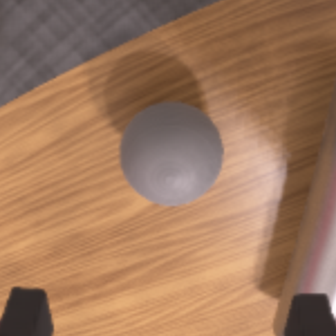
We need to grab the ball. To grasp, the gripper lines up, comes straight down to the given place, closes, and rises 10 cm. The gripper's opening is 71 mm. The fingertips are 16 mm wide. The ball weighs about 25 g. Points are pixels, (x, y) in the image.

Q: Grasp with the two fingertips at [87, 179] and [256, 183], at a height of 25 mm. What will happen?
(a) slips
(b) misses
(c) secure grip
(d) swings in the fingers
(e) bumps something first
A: c
